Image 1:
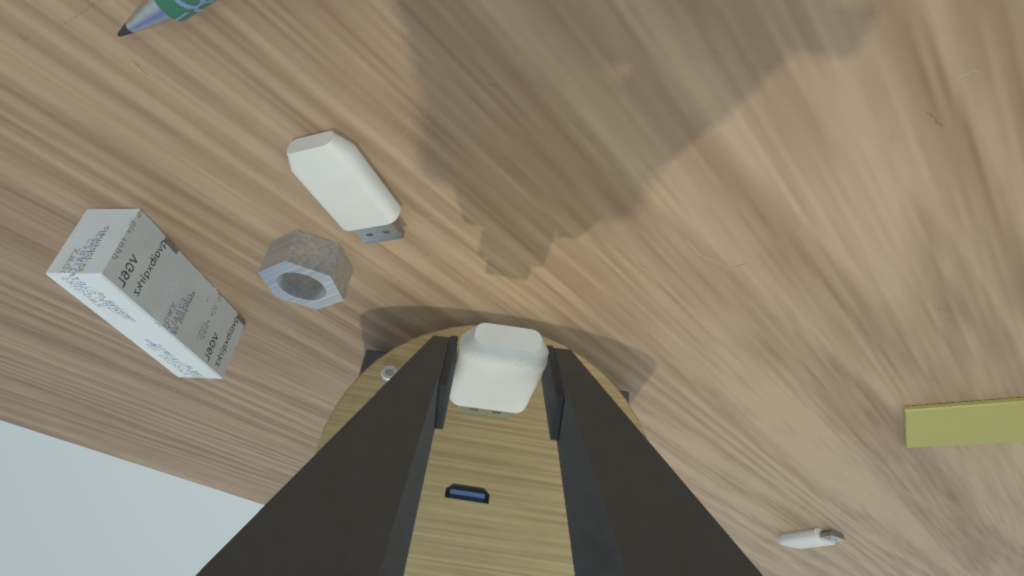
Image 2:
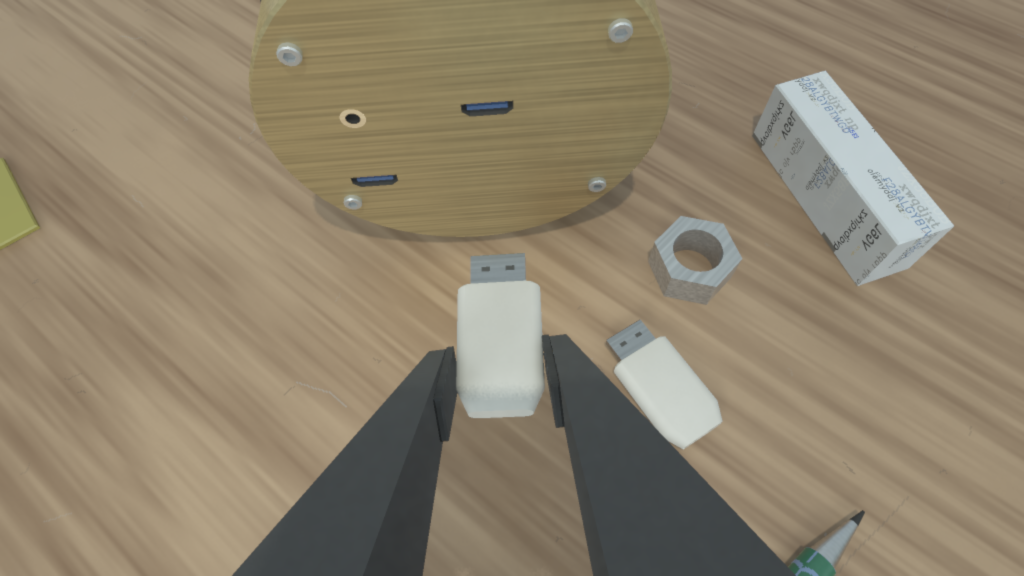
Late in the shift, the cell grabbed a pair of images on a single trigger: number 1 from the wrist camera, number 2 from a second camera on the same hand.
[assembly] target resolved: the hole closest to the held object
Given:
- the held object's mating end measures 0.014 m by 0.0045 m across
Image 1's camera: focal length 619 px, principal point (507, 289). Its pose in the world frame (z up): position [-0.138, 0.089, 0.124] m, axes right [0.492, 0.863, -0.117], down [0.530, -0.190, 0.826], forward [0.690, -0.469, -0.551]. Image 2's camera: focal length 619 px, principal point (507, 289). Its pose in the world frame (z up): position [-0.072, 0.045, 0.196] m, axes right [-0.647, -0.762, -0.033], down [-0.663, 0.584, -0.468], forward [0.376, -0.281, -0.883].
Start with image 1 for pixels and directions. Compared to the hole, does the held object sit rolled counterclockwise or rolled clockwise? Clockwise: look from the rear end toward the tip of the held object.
Counterclockwise
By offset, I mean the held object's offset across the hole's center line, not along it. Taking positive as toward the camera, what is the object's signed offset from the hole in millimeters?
-13 mm
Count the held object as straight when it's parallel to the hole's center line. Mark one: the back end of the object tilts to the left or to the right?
right
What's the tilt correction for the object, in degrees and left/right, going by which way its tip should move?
2.5° right
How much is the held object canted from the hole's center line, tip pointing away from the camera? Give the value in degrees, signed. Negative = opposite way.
-1.4
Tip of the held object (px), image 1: (483, 409)
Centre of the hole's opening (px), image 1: (467, 493)
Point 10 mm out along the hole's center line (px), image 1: (469, 484)
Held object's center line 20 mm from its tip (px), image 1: (494, 378)
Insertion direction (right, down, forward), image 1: [-0.12, 0.54, 0.83]
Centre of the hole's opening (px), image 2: (487, 109)
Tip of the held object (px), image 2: (498, 258)
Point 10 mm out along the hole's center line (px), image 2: (489, 137)
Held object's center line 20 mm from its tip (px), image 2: (499, 328)
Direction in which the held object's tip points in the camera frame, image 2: [-0.02, -0.89, 0.45]
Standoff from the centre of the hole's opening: 40 mm
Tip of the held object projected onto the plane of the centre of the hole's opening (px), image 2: (490, 140)
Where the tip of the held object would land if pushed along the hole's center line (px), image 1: (473, 454)
